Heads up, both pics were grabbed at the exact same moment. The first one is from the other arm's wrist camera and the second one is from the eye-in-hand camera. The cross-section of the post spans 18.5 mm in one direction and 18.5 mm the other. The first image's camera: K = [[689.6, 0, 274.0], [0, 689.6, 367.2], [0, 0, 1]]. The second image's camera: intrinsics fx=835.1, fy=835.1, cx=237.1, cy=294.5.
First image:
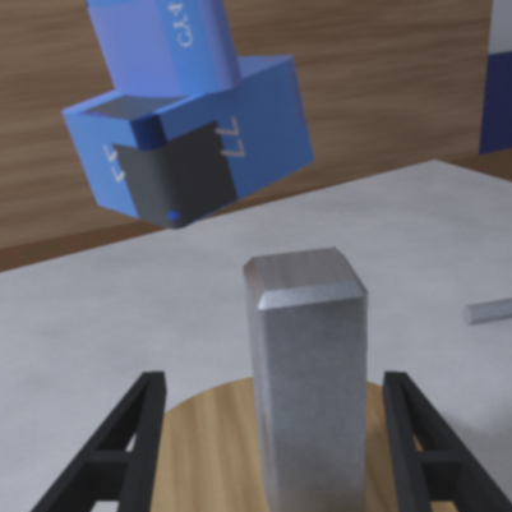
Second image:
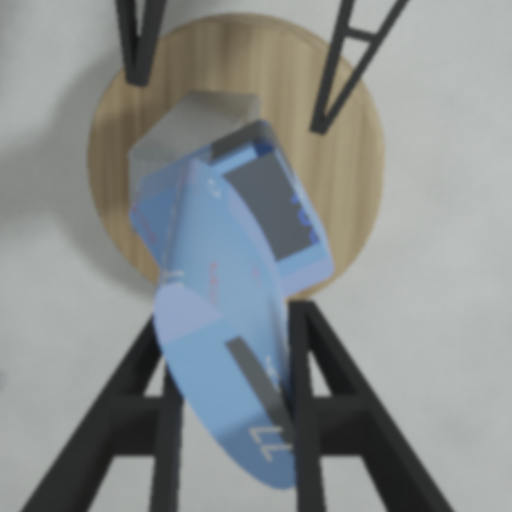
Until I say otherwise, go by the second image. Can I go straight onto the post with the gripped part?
Not yet. Tilt the gripped part's rear end 10.1 degrees left, pivoting on its leading end. Turn it 29.2 degrees clockwise, as seen from its rear end. Move the gripped part 15 mm left and 5 mm down in the image. Then guide it straight on.
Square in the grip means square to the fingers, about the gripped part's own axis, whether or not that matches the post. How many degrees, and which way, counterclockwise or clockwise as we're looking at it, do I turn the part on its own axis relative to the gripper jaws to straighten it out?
27.3 degrees clockwise
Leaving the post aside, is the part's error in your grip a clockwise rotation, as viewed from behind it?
No
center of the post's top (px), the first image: (301, 267)
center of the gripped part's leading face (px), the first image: (202, 183)
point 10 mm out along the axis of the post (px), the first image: (299, 210)
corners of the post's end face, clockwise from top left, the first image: (251, 256), (334, 246), (356, 280), (264, 292)
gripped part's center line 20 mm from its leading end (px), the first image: (158, 35)
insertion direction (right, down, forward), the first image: [0.06, 0.85, 0.53]
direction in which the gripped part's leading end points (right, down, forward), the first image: [0.23, 0.81, 0.54]
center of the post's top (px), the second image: (172, 199)
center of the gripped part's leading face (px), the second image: (233, 210)
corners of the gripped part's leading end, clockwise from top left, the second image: (134, 180), (265, 114), (328, 239), (204, 296)
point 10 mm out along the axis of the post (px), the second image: (159, 217)
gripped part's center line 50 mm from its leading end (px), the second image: (231, 365)
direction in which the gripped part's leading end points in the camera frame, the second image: [0.00, -0.45, 0.89]
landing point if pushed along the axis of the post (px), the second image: (250, 177)
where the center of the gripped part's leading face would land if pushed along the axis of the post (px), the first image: (215, 293)
